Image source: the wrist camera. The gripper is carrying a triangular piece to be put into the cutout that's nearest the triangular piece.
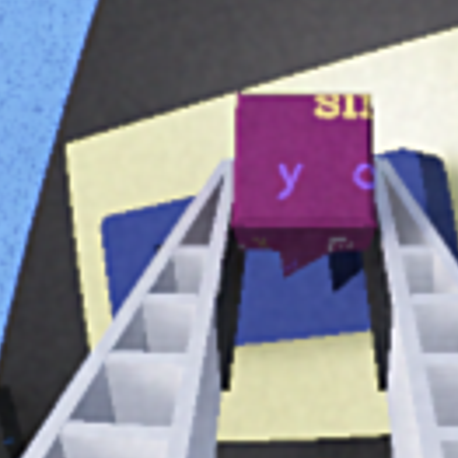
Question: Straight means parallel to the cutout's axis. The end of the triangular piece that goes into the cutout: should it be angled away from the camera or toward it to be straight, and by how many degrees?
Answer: Toward the camera, 29°
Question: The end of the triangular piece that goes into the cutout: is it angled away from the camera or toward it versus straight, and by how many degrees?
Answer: Away from the camera, 29°
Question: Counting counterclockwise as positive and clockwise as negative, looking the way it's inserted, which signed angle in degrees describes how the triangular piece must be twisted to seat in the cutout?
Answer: 6°
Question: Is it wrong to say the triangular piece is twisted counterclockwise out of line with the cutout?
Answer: Yes
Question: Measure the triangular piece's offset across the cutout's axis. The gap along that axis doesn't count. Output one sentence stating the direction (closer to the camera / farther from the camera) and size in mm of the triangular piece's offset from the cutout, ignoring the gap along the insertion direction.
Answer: The triangular piece is 2.0 mm farther from the camera.
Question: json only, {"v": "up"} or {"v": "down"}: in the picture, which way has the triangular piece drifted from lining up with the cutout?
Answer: {"v": "up"}
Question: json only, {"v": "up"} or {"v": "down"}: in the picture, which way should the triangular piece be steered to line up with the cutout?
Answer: {"v": "down"}
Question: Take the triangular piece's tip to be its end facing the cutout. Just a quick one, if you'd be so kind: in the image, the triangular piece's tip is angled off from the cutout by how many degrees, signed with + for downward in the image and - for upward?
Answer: +12°
